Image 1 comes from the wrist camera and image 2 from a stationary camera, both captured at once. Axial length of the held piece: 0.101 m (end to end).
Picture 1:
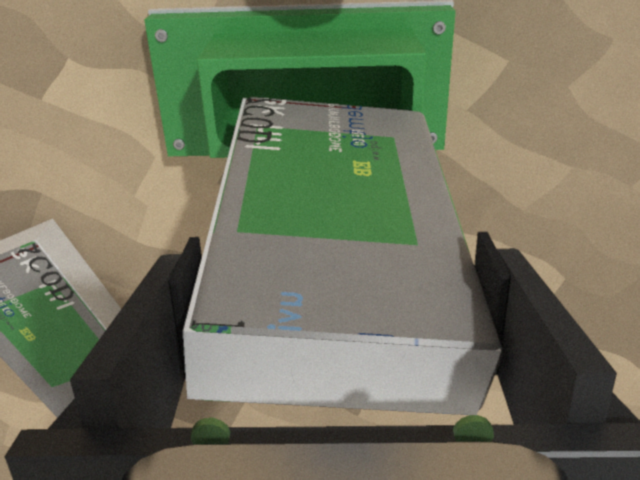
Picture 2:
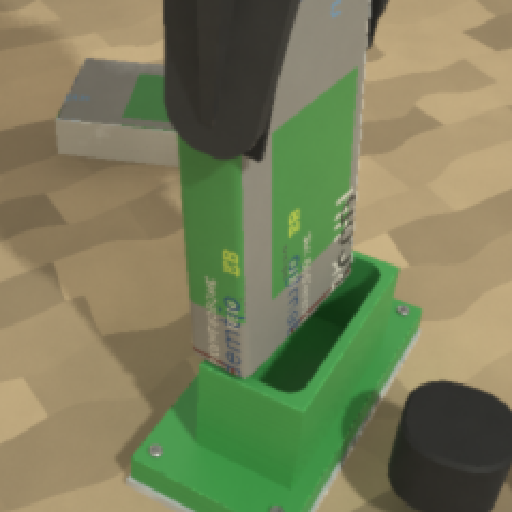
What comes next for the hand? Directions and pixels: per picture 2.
Tilt the held piece's tail end 5° to the right, pivoting on its leading end. Turn it 7° anticlockwise, as seen from its tail end. Move the held piece 9.1 mm to the right and 2.9 mm further from the camera. Then push it straight in.
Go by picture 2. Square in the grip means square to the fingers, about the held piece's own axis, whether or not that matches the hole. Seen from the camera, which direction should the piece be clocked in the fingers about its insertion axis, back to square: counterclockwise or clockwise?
counterclockwise
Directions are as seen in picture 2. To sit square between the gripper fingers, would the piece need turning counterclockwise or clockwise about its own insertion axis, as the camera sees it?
Counterclockwise
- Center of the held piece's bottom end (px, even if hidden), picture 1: (332, 132)
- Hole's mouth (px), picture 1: (312, 108)
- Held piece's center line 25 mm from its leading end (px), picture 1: (333, 171)
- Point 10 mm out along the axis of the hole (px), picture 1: (312, 119)
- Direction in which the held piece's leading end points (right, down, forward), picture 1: [0.00, -0.59, 0.81]
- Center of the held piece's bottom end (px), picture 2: (274, 310)
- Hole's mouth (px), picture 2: (305, 312)
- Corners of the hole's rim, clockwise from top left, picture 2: (311, 240), (386, 268), (298, 399), (215, 361)
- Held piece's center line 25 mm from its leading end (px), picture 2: (274, 243)
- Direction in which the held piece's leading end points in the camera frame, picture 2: [0.07, 0.77, 0.63]
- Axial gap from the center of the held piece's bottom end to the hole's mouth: 2.0 mm
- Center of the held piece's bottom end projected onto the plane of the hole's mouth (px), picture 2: (274, 315)
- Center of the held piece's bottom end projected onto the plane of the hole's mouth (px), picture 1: (332, 130)
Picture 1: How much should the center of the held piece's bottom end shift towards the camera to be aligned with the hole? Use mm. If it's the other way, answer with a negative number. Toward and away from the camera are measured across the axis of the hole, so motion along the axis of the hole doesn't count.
+7.2
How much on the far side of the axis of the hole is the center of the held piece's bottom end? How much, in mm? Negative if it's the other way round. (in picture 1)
+7.2
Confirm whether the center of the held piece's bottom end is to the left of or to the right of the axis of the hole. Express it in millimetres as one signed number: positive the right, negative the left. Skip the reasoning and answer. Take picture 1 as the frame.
+6.3
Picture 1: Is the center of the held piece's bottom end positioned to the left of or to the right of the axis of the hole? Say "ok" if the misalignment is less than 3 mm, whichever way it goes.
Right
